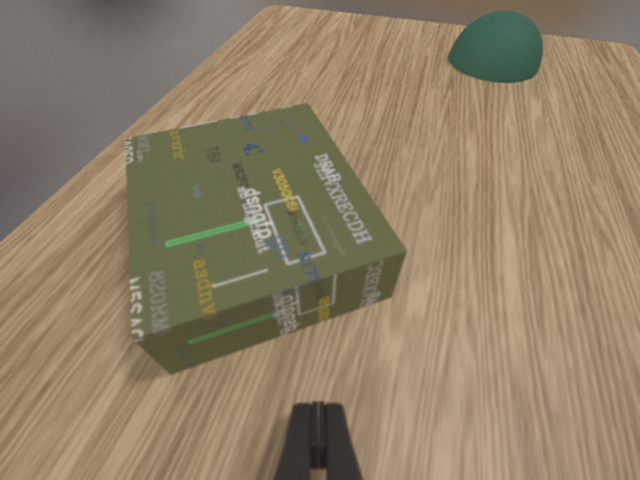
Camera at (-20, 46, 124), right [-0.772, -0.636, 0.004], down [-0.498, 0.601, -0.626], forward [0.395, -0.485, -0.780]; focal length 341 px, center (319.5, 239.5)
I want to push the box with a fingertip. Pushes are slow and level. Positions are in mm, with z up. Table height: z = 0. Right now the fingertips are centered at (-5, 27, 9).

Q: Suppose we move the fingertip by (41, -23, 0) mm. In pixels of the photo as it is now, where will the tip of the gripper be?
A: (274, 288)

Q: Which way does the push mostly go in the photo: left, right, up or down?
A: up

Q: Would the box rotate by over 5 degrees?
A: No

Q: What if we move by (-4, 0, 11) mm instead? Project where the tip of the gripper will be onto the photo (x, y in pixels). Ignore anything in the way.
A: (328, 411)

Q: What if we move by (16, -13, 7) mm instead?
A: (305, 338)

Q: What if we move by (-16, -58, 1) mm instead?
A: (451, 307)

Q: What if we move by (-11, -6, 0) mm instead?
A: (358, 419)

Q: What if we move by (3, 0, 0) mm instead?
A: (309, 403)
